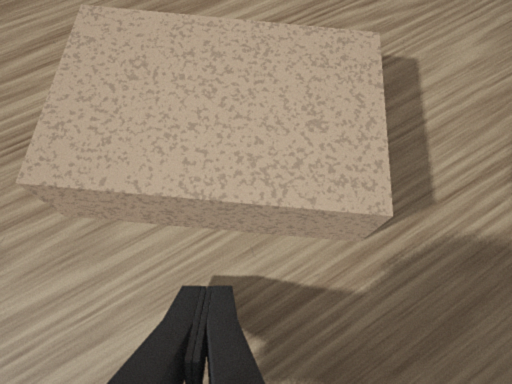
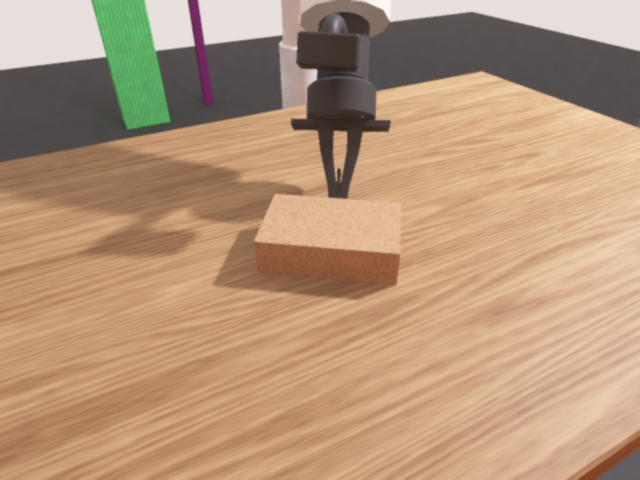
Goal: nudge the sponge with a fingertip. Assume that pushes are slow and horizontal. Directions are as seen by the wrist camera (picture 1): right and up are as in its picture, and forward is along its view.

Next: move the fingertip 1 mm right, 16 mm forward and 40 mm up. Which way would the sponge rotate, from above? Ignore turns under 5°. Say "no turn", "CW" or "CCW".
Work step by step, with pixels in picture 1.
The push goes from (207, 301) to (217, 173).
In picture 1, it goes mostly up.
The center of mass is at (221, 124). Projected to the push's height, it's at (222, 137).
The push's line passes through the center of mass.
Pushing up, through the center of mass, slides it with almost no turn.
Answer: no turn
